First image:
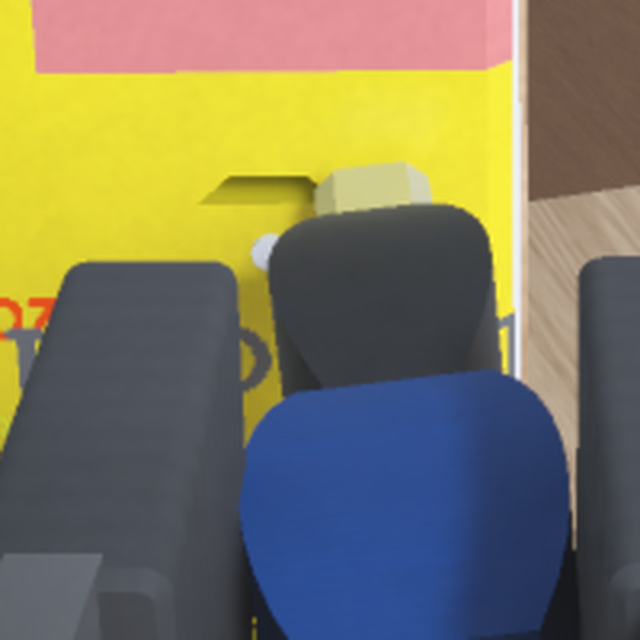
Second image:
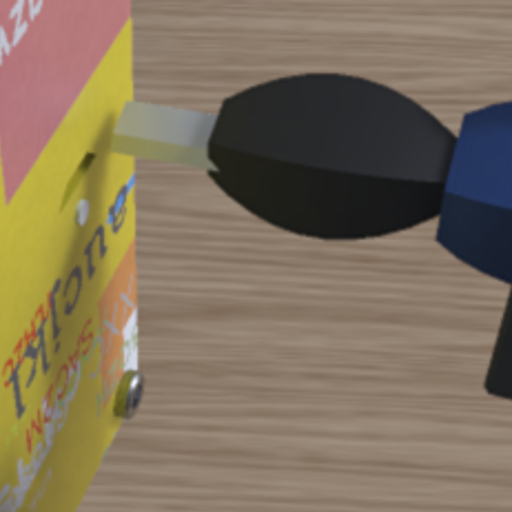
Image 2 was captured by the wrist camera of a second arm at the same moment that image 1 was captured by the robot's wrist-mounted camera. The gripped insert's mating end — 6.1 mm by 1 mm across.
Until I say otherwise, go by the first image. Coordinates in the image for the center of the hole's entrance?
[268, 189]
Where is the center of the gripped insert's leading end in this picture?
[370, 173]
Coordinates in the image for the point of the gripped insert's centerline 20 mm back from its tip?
[390, 361]
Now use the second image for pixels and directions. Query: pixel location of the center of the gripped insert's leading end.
[120, 121]
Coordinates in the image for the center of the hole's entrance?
[77, 176]
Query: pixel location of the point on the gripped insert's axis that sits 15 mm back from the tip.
[304, 152]
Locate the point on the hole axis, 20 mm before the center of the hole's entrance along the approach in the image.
[321, 237]
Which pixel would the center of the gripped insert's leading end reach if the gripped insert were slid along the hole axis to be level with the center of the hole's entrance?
[103, 117]
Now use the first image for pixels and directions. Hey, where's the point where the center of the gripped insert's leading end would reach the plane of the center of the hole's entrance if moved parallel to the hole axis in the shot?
[371, 162]
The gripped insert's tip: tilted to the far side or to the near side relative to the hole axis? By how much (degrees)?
1° to the far side
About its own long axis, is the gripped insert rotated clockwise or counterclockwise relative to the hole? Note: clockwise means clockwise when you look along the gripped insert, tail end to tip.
counterclockwise
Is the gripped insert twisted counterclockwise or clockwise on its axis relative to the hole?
counterclockwise
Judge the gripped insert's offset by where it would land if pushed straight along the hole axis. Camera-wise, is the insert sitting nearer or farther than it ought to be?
nearer
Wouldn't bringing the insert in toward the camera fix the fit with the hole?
No
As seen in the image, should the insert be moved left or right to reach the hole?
Left
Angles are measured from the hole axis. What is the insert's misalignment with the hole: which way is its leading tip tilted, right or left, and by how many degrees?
Left, 5 degrees
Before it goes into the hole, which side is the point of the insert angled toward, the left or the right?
It's angled toward the left.
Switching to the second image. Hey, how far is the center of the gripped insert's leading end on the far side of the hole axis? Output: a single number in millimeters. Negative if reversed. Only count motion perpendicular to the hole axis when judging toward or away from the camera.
3
